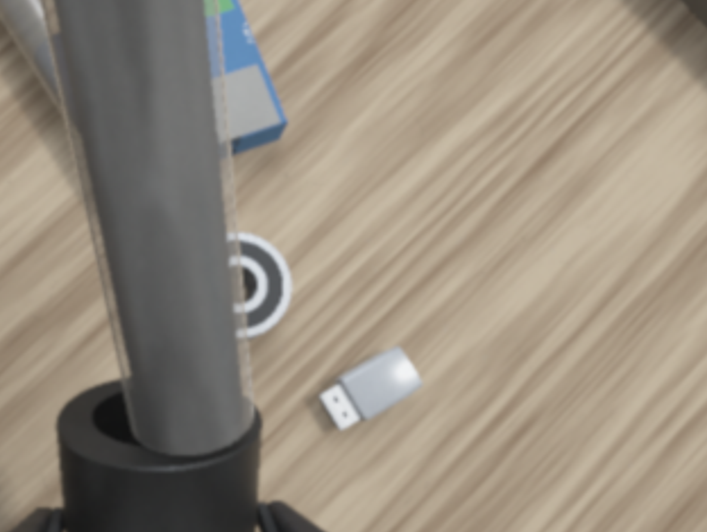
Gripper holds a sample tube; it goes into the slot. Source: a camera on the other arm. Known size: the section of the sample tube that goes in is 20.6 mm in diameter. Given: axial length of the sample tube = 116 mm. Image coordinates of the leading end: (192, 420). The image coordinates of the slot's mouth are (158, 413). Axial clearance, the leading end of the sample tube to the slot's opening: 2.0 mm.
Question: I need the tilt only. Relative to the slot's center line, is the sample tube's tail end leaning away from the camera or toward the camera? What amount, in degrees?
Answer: Toward, 8.3°

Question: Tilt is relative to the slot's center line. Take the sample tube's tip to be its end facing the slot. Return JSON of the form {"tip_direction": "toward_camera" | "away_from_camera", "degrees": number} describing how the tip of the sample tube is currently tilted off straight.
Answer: {"tip_direction": "away_from_camera", "degrees": 8.3}

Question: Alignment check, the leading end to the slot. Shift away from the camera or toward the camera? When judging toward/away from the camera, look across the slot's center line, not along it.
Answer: Away

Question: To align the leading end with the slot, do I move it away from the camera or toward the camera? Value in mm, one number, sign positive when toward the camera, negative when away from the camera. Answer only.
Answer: -6

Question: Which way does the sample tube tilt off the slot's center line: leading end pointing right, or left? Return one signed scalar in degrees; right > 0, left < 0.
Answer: 7.7

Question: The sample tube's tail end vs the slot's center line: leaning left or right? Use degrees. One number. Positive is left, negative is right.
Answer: 7.7

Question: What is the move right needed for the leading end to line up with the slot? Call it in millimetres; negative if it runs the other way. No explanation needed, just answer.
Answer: -6
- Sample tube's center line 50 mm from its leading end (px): (144, 102)
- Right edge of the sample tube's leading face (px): (247, 414)
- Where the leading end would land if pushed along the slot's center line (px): (192, 430)
